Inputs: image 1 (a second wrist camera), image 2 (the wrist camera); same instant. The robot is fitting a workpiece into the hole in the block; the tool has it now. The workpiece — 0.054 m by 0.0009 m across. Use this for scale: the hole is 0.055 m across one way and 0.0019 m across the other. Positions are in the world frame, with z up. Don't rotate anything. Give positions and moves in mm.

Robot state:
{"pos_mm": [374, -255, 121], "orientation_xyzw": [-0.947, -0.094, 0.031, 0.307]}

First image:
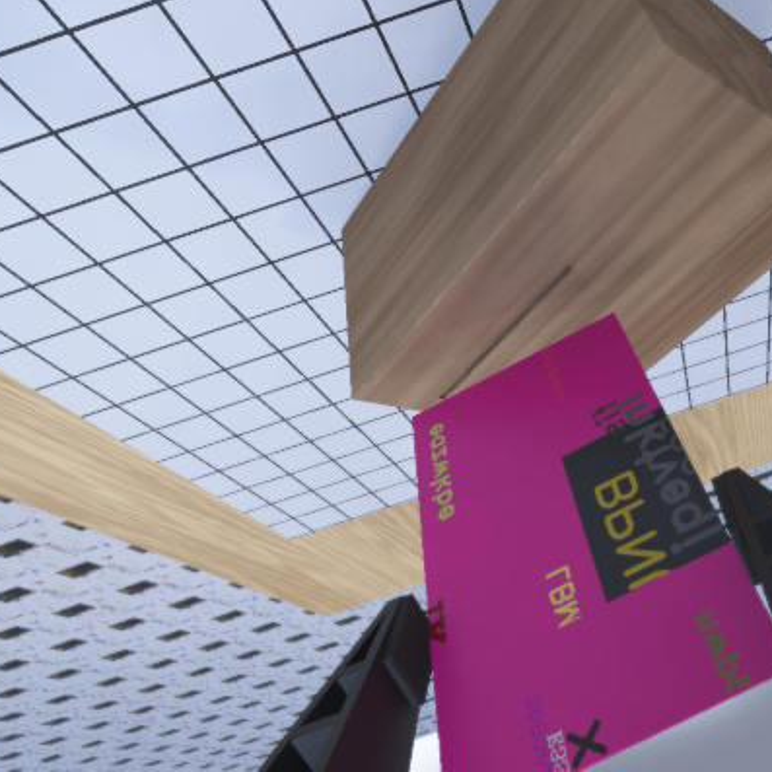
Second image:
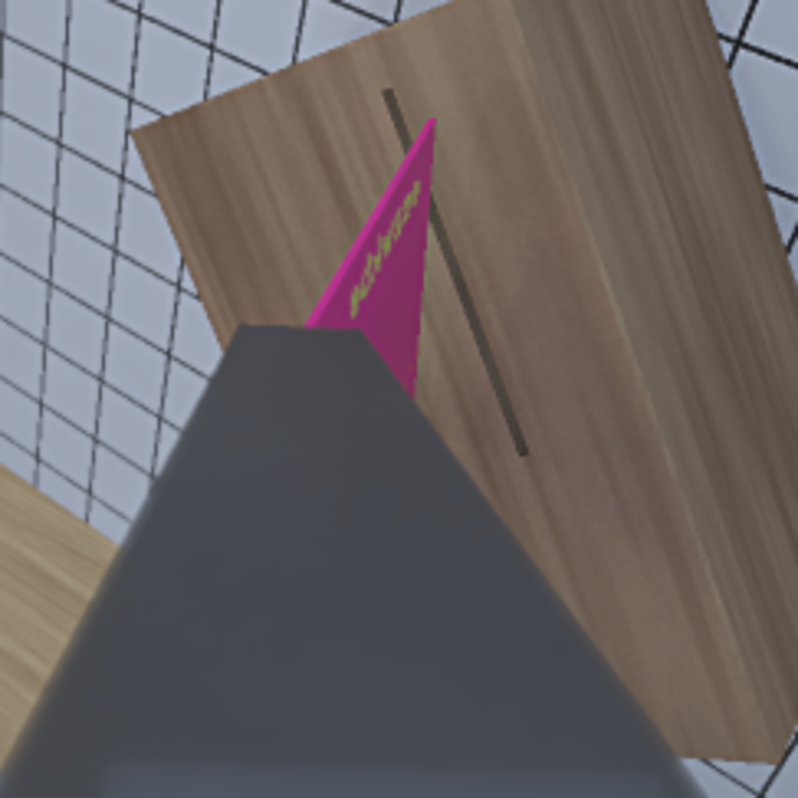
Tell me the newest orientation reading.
[-0.947, -0.094, 0.031, 0.307]
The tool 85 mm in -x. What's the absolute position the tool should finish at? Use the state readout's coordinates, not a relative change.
[289, -255, 121]
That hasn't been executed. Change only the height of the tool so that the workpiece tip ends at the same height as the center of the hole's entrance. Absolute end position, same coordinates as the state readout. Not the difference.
[374, -255, 113]
